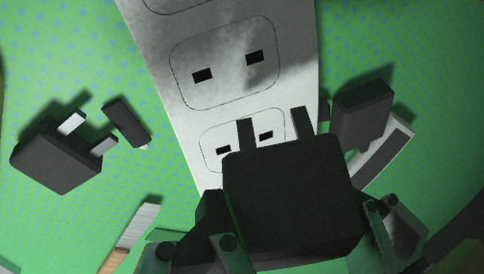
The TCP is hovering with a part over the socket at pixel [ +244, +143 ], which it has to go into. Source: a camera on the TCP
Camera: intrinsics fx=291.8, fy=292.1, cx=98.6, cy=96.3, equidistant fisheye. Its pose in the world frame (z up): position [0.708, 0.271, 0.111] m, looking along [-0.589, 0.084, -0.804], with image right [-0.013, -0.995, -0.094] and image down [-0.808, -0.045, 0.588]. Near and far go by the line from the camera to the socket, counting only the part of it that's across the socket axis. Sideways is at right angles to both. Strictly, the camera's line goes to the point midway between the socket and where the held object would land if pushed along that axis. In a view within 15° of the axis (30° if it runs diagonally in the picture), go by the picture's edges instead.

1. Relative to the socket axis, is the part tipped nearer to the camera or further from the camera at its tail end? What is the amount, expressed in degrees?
3.3° further
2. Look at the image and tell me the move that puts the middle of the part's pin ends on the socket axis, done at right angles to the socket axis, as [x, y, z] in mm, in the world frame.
[-28.1, -1.9, 0.0]
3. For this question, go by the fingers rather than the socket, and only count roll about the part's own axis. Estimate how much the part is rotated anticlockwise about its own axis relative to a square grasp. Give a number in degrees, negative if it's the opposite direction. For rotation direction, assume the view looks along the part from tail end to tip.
29.8
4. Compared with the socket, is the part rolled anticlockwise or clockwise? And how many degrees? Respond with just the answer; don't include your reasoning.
0.5° anticlockwise
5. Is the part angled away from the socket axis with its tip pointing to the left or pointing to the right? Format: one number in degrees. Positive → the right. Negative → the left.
10.6
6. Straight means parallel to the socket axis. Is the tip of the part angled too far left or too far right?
Too far right
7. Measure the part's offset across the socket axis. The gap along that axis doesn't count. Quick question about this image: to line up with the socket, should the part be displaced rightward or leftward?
It should be displaced leftward.
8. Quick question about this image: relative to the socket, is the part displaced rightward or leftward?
It's displaced rightward.
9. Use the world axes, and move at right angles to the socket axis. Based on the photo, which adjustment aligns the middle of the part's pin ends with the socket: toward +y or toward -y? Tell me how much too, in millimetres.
1.9 mm -y
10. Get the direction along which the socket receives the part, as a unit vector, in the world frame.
[0.00, 0.00, -1.00]
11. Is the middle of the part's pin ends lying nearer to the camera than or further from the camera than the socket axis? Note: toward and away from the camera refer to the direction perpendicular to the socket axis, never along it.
Nearer
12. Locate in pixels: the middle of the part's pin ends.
(270, 115)
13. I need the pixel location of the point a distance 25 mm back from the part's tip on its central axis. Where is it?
(282, 171)
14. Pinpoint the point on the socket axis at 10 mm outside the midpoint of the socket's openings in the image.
(250, 158)
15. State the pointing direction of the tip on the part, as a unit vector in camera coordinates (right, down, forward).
[0.20, -0.70, 0.69]
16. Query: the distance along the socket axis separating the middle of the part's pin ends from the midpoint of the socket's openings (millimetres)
13.6
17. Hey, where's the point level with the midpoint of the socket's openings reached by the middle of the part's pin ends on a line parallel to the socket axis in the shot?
(259, 94)
